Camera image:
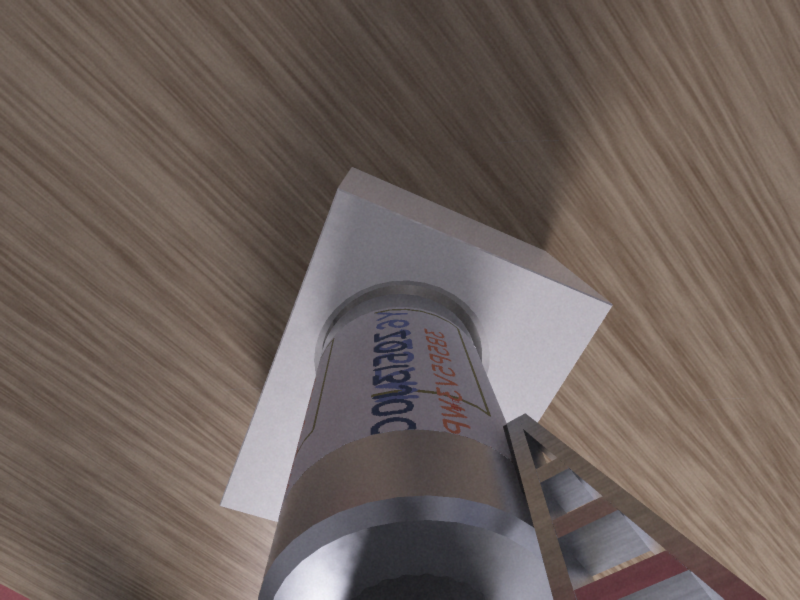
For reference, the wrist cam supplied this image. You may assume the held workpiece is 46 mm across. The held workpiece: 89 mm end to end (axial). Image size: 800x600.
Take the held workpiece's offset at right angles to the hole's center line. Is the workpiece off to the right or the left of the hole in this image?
The left

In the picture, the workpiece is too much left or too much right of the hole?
Too much left

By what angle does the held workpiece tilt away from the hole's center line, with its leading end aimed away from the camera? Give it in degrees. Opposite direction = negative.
0

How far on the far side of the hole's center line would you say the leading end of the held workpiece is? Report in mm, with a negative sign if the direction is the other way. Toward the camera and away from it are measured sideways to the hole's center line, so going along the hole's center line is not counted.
-0.4
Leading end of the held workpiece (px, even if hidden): (398, 362)
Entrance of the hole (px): (402, 363)
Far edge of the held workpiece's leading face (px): (403, 420)
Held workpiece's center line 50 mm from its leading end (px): (407, 487)
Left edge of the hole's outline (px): (321, 369)
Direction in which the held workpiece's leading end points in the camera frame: [-0.04, -0.37, 0.93]

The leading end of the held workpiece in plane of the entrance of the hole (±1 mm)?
Yes
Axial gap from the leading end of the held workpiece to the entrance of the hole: 0.2 mm
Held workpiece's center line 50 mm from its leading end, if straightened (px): (407, 487)
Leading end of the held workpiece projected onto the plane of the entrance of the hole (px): (398, 362)
